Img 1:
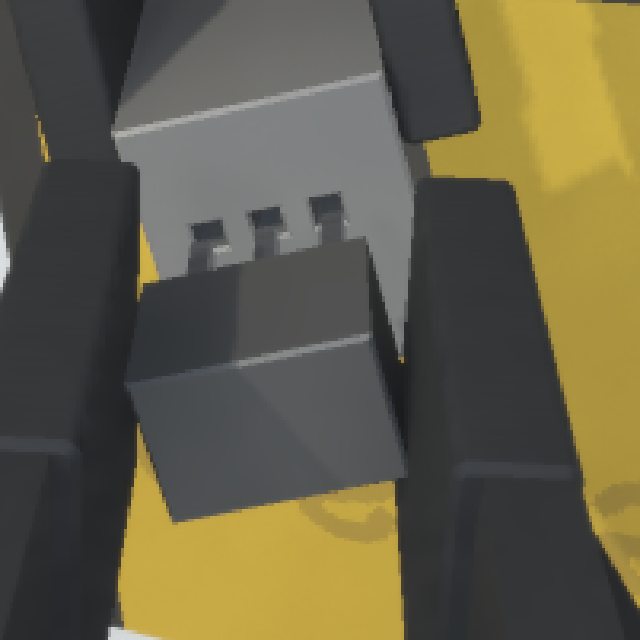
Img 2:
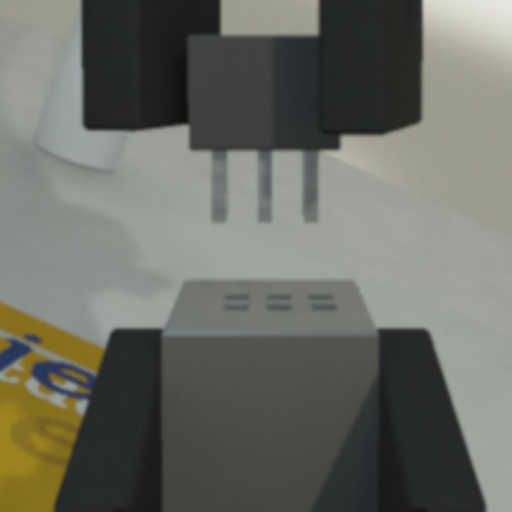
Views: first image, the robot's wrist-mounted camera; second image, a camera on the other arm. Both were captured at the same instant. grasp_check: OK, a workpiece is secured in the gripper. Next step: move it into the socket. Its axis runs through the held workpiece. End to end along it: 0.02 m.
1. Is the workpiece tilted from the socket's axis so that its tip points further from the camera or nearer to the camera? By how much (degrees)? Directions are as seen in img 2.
0 deg
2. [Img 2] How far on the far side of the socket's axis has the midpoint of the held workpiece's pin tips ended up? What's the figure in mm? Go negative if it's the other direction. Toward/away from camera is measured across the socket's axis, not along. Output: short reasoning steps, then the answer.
Img 2: tip at x=265, y=218, socket at x=279, y=301
Img 1: tip at x=276, y=263, socket at x=276, y=250
Let g be the gap along the axis, d the offset away from img 2's camera, and s the offset to the right in img 2
s ≈ -1.6 mm
In img 2 it looks 9.2 mm out along the axis: 0.97 g + 0.23 d = 9.2
In img 1 it looks 1.0 mm out along the axis: 0.52 g + 0.82 d + 0.25 s = 1.0
Solving: g = 10.7 mm, d = -5.1 mm
=> -5.1
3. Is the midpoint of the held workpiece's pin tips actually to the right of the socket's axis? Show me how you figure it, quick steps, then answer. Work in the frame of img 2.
Tip at x=265, y=218, socket at x=279, y=301
Gap along the axis ≈ 10.6 mm
Pushed straight in, it lands at x=265, y=311
Its miss has a component of 13.6 px to the left
Scale that way ≈ 8.61 px/mm
Offset = 13.6 / 8.61 = 1.6 mm
=> No
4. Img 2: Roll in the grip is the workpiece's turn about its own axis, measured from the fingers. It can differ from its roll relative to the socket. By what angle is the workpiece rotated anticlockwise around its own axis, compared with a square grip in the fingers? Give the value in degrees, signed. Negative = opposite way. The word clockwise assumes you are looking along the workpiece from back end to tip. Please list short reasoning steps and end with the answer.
Across its tip, its midline runs from x=213, y=218 to x=317, y=218
Square in the fingers, that would run from x=216, y=216 to x=315, y=220
So it's rolled about 17° anticlockwise
=> 17
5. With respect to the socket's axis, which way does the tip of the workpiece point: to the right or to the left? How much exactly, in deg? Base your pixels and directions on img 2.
0 deg
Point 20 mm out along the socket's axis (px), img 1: x=270, y=399
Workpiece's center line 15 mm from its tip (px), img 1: x=271, y=383
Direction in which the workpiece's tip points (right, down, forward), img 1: [0.03, -0.32, 0.95]
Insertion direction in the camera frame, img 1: [0.03, -0.33, 0.94]
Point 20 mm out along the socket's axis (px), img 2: x=279, y=132
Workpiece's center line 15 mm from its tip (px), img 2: x=265, y=84
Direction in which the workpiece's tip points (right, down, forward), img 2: [0.00, 1.00, 0.06]
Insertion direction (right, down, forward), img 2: [0.00, 1.00, 0.06]
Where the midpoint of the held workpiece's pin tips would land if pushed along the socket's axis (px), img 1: x=279, y=194
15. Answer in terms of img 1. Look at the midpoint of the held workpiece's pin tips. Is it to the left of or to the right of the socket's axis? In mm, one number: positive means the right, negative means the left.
0.1
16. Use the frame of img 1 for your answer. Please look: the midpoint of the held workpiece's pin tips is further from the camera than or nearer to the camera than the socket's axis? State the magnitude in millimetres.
5.3 mm nearer
